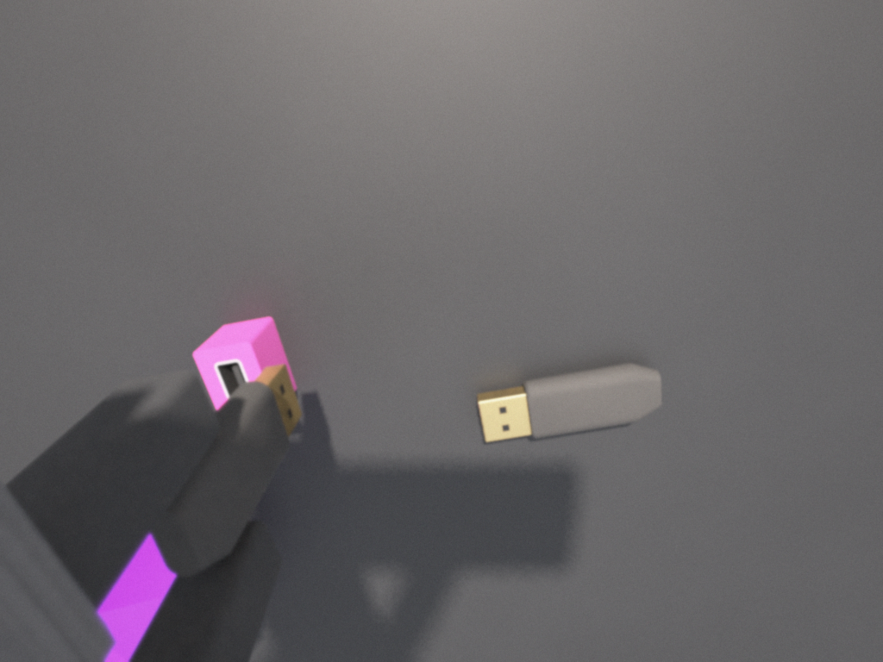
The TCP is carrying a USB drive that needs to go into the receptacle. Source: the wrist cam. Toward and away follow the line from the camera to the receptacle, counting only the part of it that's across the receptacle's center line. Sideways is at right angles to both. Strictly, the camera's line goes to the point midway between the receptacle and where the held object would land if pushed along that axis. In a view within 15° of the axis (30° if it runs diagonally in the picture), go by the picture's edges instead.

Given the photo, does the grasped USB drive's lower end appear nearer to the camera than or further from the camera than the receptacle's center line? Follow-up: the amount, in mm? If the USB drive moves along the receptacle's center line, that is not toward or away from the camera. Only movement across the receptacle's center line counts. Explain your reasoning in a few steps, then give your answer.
Tip at (284, 391), receptacle at (237, 388)
Gap along the axis ≈ 6.3 mm
Pushed straight in, it lands at (292, 377)
Its miss has a component of 38.0 px nearer to the camera
Scale that way ≈ 3.89 px/mm
Offset = 38.0 / 3.89 = 9.8 mm
=> 9.8 mm nearer
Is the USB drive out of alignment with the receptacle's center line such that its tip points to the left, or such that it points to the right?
Right
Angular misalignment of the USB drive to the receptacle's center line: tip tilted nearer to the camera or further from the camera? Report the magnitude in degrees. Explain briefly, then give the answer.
If it were straight, the USB drive would be seen about 33° from end-on
It's seen about 31° from end-on
Its back end leans 33 - 31 = 2° nearer to the camera, so its tip points further from the camera
=> 2° further
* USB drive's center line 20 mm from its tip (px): (248, 441)
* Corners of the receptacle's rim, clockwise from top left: (216, 365), (238, 361), (257, 410), (236, 414)
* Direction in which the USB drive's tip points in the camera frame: [0.01, -0.33, 0.94]
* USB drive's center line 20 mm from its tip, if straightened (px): (250, 448)
